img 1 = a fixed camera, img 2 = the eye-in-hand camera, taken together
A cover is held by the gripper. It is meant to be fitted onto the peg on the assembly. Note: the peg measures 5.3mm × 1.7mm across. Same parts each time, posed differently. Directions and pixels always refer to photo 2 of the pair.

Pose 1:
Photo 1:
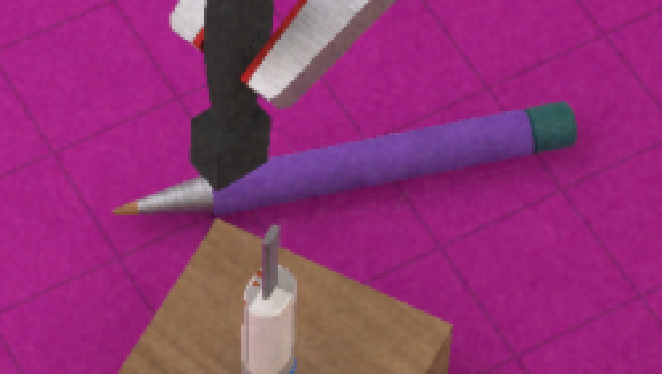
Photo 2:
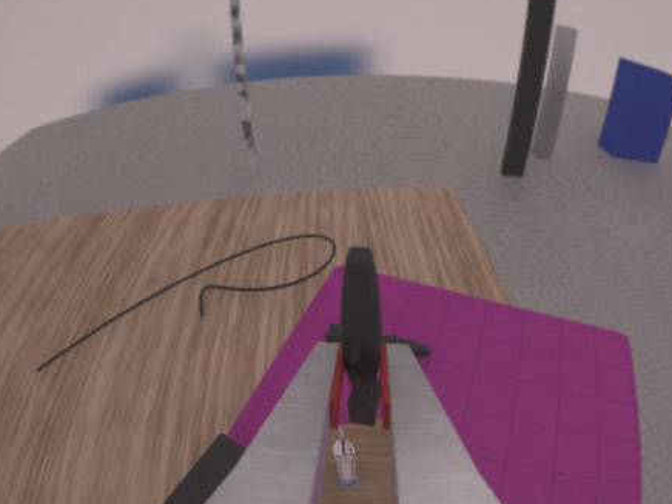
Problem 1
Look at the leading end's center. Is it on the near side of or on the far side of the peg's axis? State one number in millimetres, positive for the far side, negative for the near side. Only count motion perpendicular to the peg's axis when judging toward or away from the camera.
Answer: 0.9

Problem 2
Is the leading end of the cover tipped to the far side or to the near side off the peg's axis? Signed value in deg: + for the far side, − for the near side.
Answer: 2.2
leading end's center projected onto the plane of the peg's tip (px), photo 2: [365, 429]
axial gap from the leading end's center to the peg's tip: 18.6 mm

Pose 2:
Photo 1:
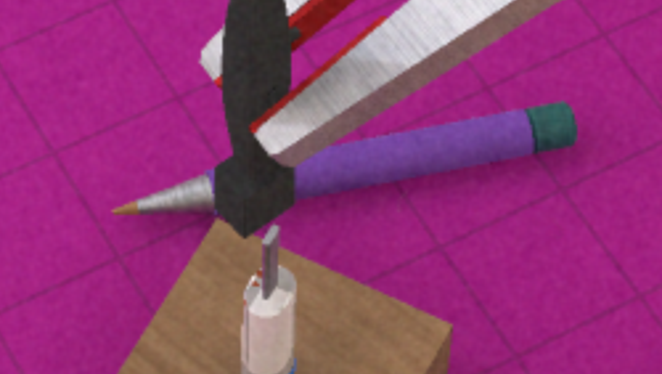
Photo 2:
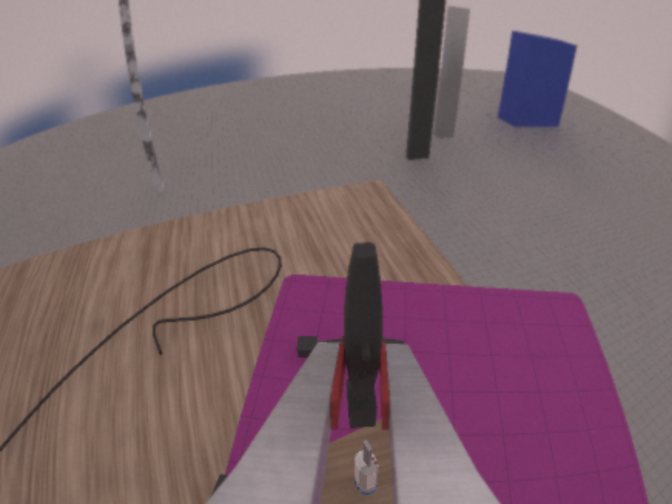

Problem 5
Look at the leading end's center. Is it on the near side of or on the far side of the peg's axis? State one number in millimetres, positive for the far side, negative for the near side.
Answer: 5.9

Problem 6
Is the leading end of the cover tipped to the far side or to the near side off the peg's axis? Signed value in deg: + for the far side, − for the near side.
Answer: 0.0
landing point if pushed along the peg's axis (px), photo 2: [360, 432]
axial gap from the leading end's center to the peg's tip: 19.0 mm

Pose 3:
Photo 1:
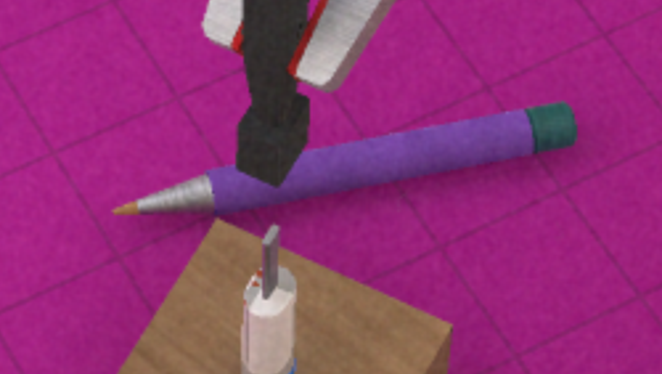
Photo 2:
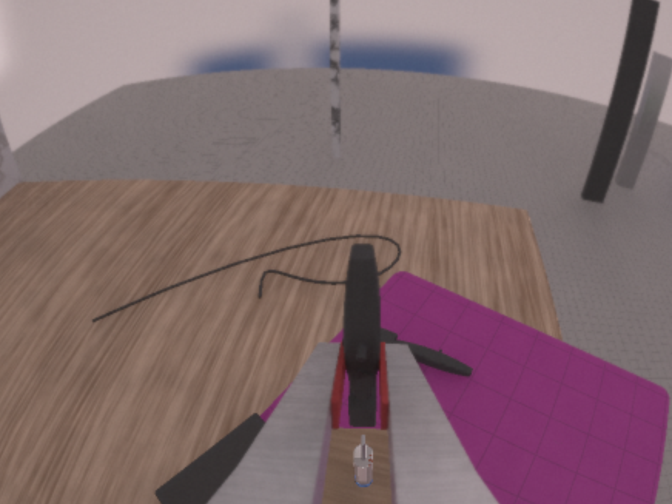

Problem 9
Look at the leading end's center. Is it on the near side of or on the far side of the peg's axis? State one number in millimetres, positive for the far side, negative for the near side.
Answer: 0.0

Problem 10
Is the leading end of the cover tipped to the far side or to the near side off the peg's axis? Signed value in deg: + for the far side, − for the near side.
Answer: 0.0
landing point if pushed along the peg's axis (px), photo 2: [363, 439]
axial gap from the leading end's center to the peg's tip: 28.6 mm

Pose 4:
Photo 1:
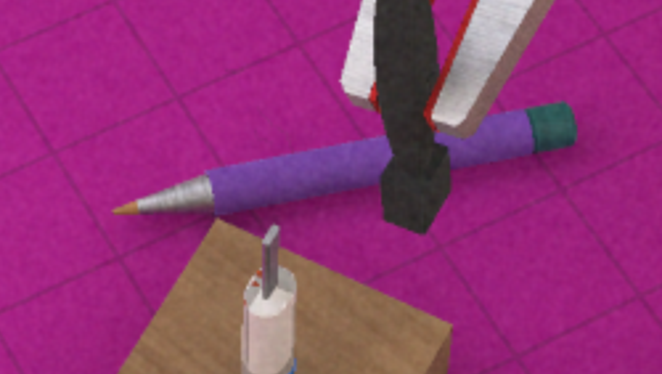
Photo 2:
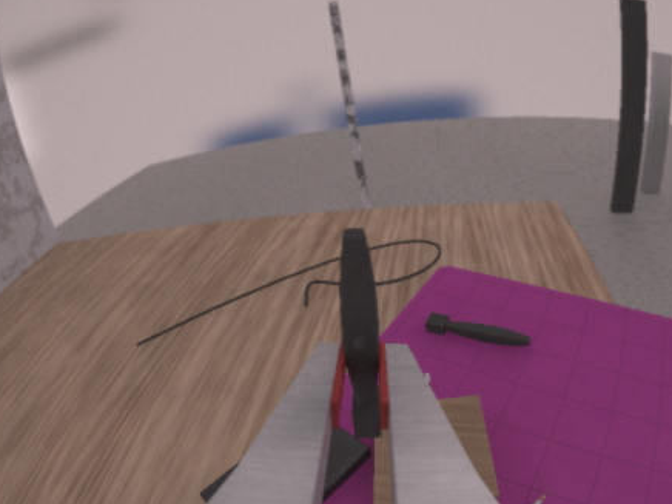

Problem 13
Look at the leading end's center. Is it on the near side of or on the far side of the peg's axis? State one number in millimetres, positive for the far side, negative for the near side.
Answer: -18.0
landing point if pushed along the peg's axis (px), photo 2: [368, 423]
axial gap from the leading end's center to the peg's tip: 0.6 mm
